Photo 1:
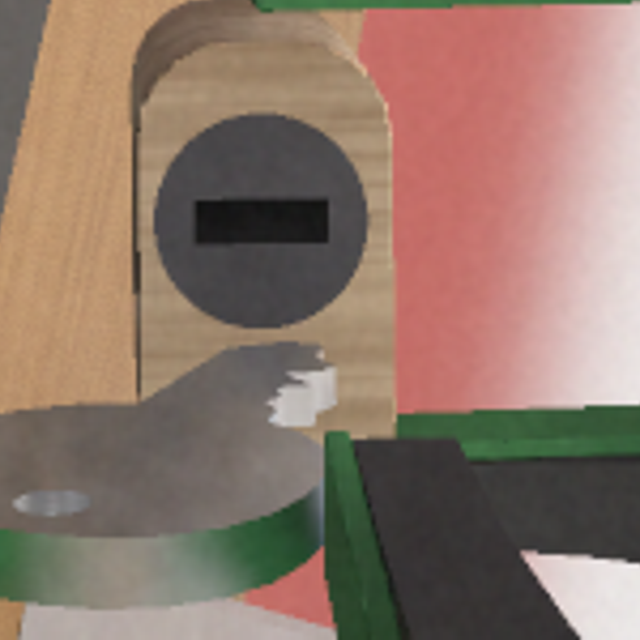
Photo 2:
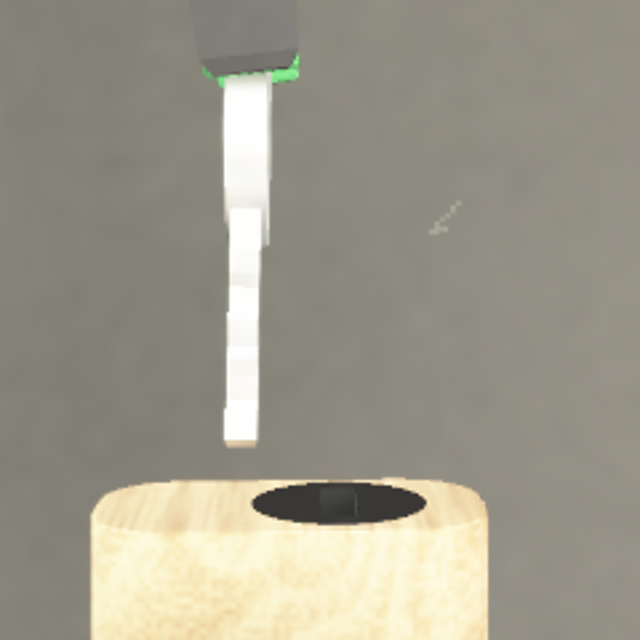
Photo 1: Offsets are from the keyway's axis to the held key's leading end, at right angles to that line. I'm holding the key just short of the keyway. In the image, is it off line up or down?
down
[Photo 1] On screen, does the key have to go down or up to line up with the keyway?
Up
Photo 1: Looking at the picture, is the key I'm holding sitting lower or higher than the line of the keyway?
lower
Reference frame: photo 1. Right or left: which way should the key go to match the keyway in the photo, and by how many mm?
Left, 2 mm
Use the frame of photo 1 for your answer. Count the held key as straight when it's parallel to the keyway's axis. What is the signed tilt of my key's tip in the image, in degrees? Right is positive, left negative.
25°
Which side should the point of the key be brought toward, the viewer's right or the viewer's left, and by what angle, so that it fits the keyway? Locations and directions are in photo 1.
The viewer's left, 25°
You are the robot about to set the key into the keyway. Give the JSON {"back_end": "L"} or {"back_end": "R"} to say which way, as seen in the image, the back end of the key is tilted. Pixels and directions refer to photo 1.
{"back_end": "L"}
